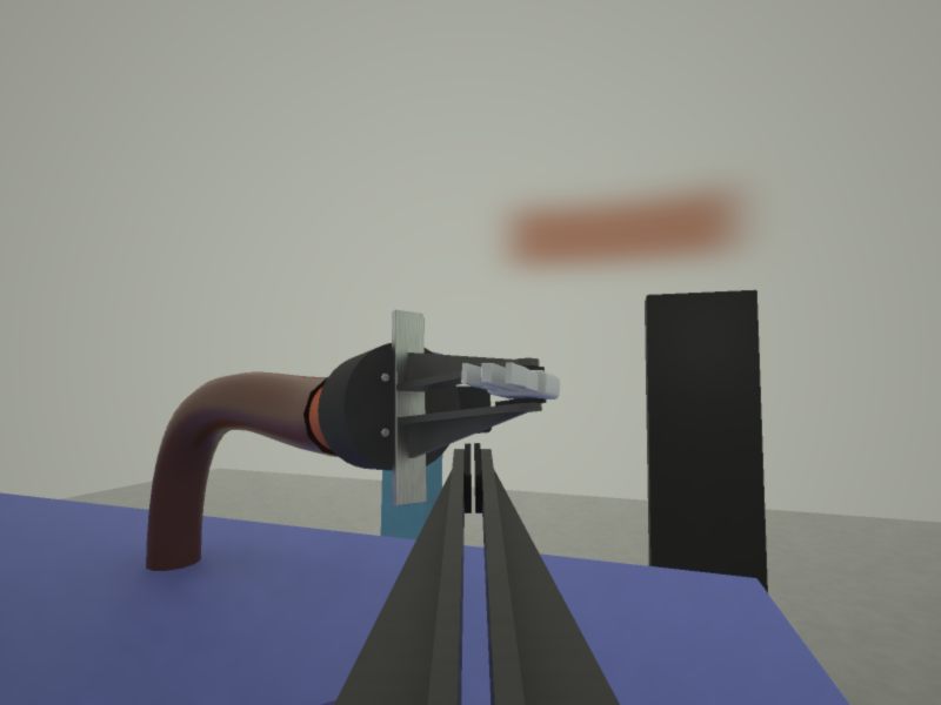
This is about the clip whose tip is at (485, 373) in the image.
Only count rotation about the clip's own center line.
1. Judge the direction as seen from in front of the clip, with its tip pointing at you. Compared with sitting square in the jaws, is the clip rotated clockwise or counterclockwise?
clockwise
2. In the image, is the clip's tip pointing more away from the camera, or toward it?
toward
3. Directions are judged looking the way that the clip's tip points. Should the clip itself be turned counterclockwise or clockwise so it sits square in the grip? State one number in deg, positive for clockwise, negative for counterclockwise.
5
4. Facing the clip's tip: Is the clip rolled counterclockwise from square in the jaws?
no
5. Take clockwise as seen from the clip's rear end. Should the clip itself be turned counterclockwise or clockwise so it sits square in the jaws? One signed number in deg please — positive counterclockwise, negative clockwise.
-5
